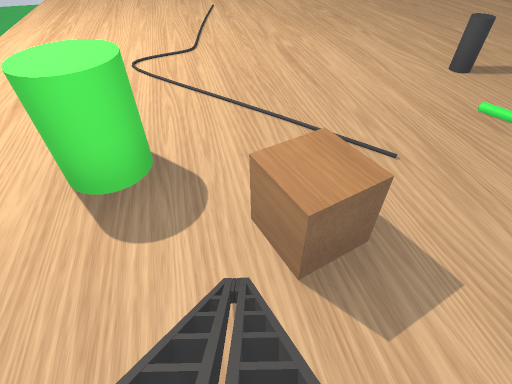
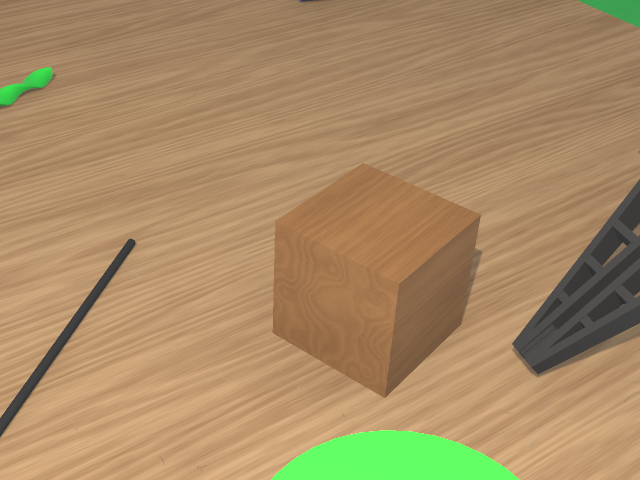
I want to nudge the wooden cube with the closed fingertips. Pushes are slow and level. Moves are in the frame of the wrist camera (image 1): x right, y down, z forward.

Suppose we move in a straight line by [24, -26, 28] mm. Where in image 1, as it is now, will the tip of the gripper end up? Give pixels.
[280, 226]

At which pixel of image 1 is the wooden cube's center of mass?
[312, 200]

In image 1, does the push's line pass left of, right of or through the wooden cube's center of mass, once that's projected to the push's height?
Left of it

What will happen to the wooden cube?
It slides, and turns clockwise by about 10° (seen from above).

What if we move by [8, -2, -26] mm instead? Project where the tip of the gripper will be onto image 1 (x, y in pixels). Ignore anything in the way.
[252, 298]
